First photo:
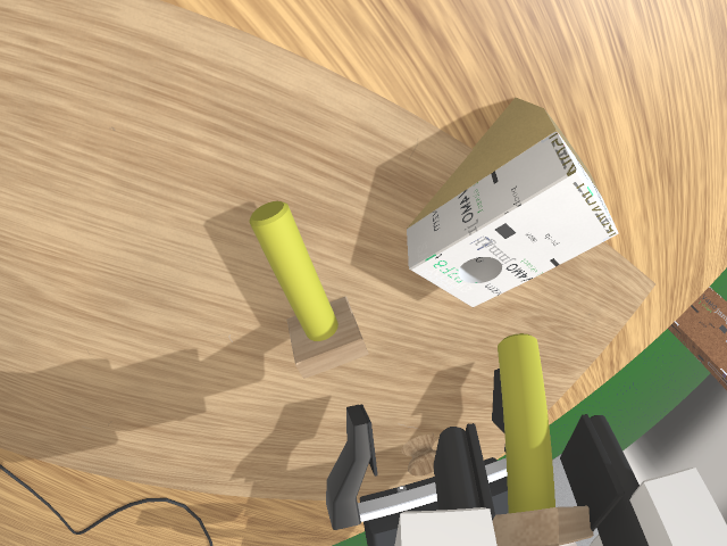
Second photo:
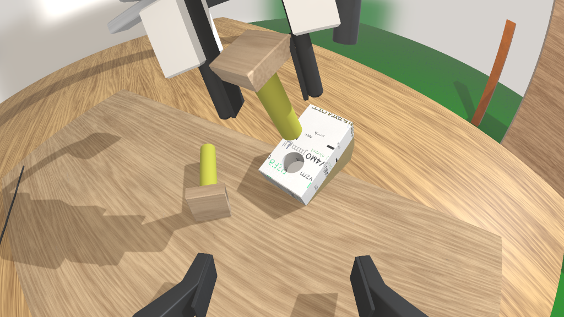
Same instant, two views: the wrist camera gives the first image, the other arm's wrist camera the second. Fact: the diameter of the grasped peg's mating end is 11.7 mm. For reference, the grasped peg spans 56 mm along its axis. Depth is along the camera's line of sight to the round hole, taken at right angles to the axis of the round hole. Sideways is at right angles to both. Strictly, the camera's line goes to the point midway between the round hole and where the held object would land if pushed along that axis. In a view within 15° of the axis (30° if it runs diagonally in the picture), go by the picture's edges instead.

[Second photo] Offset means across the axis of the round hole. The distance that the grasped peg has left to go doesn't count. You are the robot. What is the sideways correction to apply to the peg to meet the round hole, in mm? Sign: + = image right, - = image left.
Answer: -7.3 mm
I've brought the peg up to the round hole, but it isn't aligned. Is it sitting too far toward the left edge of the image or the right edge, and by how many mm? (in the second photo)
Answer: The right edge, 7.3 mm
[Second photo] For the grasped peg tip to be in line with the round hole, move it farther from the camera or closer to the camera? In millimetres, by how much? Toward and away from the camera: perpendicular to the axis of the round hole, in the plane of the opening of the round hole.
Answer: 1.1 mm closer
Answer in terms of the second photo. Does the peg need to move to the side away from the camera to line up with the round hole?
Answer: No
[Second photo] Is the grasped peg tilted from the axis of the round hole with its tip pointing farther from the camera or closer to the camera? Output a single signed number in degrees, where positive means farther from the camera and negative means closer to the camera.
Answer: -2
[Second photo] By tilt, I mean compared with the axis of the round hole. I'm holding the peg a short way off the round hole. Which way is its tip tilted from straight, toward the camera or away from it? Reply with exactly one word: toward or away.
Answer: toward
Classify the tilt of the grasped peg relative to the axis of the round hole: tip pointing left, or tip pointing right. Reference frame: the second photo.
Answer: Right
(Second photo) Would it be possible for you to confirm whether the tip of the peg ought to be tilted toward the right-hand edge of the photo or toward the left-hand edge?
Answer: It ought to be tilted toward the left-hand edge.
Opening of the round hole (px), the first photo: (480, 270)
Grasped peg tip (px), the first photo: (517, 341)
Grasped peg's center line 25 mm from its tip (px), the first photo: (526, 426)
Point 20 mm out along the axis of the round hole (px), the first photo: (489, 325)
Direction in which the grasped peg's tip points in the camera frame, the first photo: [0.07, -0.80, 0.60]
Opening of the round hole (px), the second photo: (292, 162)
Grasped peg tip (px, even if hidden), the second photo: (291, 132)
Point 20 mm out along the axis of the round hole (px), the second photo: (283, 146)
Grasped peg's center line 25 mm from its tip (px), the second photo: (275, 101)
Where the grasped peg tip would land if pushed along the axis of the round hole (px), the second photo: (302, 155)
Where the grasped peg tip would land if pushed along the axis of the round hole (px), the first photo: (502, 265)
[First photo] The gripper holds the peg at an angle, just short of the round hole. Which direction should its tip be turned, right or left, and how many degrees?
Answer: Left, 2 degrees
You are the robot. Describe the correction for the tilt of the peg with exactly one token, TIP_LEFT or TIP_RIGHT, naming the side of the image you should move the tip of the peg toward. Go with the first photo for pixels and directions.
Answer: TIP_LEFT
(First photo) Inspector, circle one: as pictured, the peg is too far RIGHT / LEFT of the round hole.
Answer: Right
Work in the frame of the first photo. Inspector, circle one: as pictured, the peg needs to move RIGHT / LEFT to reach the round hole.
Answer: Left
